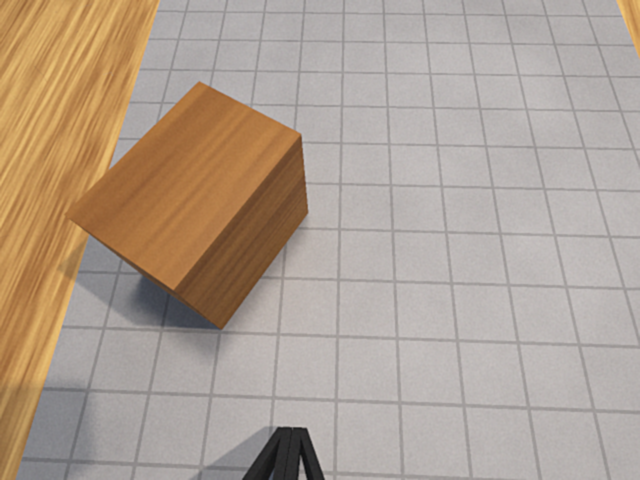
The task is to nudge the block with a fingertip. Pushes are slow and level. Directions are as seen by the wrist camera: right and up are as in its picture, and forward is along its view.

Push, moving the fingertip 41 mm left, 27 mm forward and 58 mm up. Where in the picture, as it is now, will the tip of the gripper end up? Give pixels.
(182, 237)

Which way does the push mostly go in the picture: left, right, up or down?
up

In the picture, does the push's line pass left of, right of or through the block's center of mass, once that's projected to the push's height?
Left of it

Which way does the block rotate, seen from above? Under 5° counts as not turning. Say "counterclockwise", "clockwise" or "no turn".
clockwise
